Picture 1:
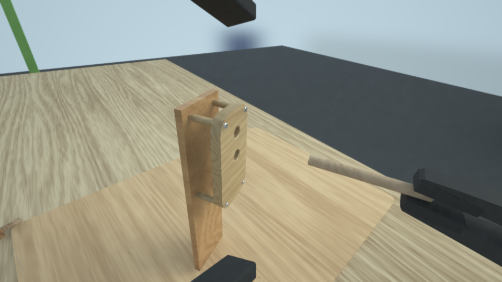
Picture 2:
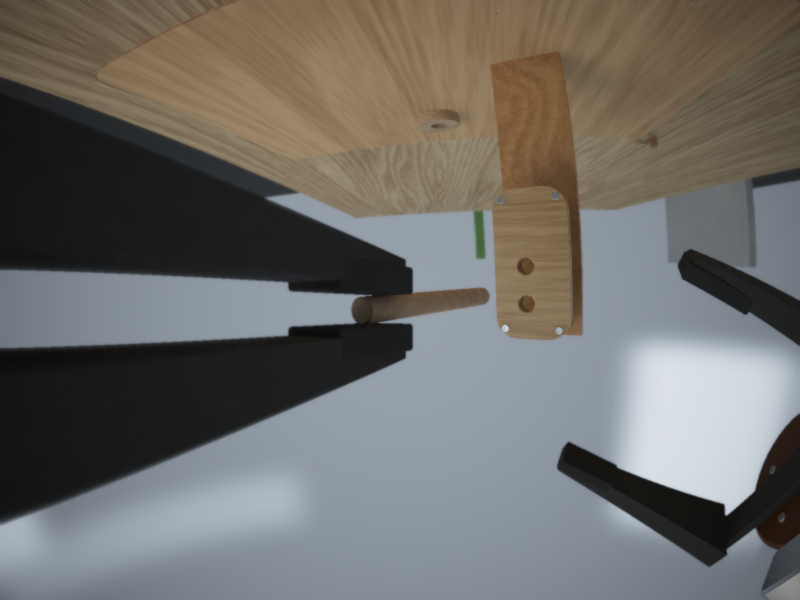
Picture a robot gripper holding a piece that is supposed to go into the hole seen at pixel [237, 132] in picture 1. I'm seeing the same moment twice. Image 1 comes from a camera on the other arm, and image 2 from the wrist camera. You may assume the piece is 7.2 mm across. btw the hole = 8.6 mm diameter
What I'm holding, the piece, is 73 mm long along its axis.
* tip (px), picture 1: [308, 159]
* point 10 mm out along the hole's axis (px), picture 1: [250, 135]
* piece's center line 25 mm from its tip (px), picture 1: [347, 171]
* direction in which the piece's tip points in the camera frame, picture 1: [-0.92, -0.27, 0.28]
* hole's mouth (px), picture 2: [526, 303]
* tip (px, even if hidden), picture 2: [481, 296]
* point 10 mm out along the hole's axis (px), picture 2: [521, 306]
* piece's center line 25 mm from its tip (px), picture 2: [452, 299]
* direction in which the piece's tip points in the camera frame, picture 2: [0.57, -0.08, 0.81]
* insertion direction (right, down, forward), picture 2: [0.55, -0.13, 0.82]
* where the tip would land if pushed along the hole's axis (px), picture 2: [519, 285]
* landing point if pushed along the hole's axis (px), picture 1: [239, 141]

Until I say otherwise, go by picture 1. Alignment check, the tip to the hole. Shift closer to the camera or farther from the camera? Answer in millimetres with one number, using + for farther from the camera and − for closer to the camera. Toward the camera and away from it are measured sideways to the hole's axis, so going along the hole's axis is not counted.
-8

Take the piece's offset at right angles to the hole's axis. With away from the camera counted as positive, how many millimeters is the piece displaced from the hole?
8 mm

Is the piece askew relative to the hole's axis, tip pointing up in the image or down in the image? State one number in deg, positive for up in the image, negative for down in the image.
2

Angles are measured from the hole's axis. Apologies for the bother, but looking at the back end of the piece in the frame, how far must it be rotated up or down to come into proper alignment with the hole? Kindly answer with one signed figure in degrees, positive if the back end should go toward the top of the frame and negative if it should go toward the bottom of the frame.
+2°

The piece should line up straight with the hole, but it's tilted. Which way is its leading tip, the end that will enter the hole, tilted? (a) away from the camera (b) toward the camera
b
